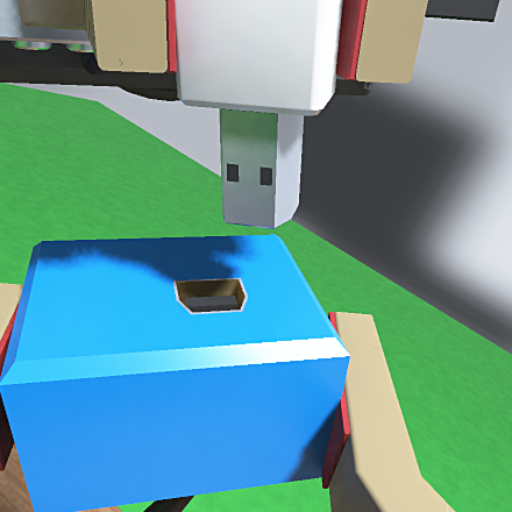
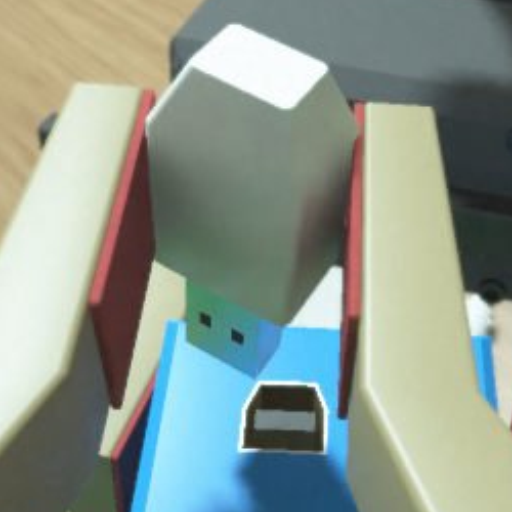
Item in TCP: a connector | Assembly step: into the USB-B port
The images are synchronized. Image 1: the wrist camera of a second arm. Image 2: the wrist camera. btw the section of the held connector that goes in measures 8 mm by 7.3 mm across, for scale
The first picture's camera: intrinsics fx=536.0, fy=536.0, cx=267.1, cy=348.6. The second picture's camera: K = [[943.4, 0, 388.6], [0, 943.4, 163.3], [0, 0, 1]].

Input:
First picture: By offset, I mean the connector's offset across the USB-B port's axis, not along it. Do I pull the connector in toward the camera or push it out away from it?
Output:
Push it out away from the camera, 1 mm.

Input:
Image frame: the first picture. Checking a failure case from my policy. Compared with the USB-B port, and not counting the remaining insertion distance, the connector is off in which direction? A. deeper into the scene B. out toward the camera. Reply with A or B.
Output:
B

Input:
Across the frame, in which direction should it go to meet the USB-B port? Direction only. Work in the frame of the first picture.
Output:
left

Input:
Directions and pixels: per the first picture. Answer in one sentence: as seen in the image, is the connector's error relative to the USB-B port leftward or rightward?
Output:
Its error is rightward.

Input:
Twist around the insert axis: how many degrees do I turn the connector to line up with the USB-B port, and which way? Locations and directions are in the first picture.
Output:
27°, counterclockwise

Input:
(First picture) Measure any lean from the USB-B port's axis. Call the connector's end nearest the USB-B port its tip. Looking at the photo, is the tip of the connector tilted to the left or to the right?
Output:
To the right.

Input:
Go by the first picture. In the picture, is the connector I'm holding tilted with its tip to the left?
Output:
No
